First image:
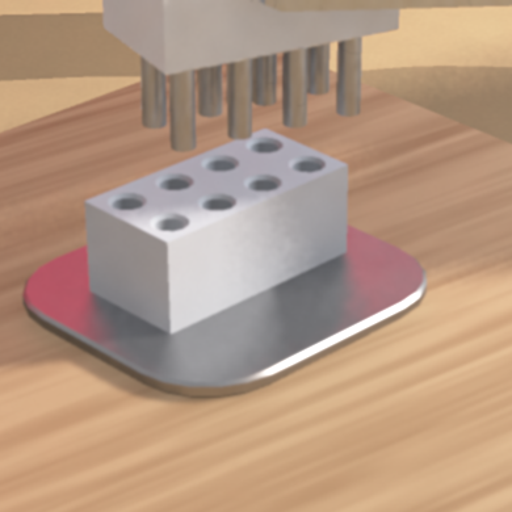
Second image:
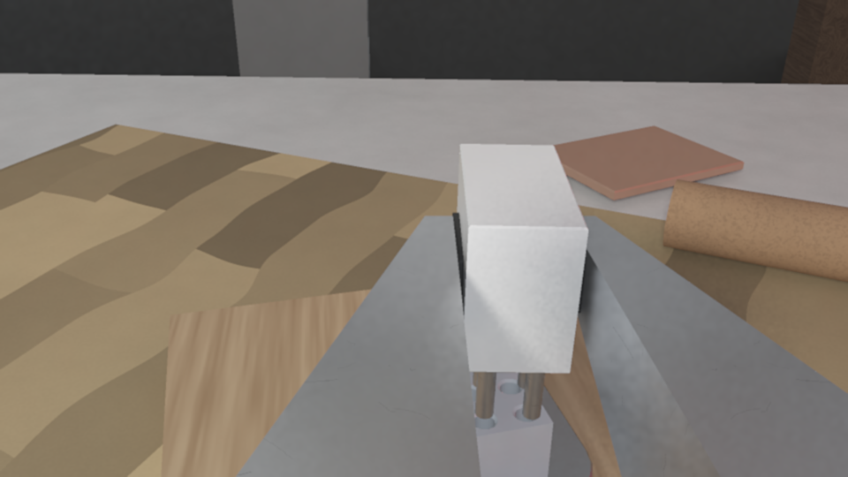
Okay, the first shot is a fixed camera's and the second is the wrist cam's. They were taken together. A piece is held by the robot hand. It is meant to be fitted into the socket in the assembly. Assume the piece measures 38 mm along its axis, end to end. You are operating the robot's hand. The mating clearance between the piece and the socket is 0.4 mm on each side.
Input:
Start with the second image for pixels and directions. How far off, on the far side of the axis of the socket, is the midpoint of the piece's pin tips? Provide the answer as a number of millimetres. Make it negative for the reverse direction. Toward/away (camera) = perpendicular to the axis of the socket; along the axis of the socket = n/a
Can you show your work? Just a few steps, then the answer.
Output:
The second image: leading end at (501, 369), socket at (483, 377)
The first image: leading end at (252, 117), socket at (218, 182)
Let g be the gap along the axis, d the offset away from the second image's camera, and s the offset to the right in the second image
s ≈ 3.3 mm
In the second image it looks 1.6 mm out along the axis: 0.8 g + 0.6 d - 0.01 s = 1.6
In the first image it looks 4.5 mm across the axis (right is positive): -0.93 d - 0.36 s = 4.5
Solving: g = 6.6 mm, d = -6.1 mm
So: -6.1
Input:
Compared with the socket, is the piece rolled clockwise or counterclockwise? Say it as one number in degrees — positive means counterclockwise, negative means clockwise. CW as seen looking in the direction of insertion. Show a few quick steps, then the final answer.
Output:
Across its leading end, its midline runs from (472, 369) to (531, 370)
Matched to the socket, that would run from (473, 373) to (529, 365)
So it's rolled about 15° clockwise
So: -15
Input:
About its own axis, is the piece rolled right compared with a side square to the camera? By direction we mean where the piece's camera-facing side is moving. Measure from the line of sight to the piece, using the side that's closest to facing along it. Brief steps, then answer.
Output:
Across its leading end, its midline runs from (472, 369) to (531, 370)
Square to the camera, that would run from (472, 366) to (531, 372)
So it's rolled about 8° right
So: Yes
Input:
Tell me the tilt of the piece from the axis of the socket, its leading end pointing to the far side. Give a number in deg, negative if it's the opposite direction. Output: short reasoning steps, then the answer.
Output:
If it were straight, the piece would be seen about 54° from end-on
It's seen about 53° from end-on
Its back end leans 54 - 53 = 1° to the near side, so its leading end points to the far side
So: 1
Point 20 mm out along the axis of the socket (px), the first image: (215, 35)
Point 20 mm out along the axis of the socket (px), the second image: (488, 288)
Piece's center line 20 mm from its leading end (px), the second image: (509, 275)
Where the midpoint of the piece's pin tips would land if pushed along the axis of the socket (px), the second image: (499, 398)
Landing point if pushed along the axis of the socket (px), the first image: (252, 164)
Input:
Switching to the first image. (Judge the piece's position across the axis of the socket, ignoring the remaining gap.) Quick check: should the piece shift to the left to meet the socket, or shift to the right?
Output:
It should shift to the left.
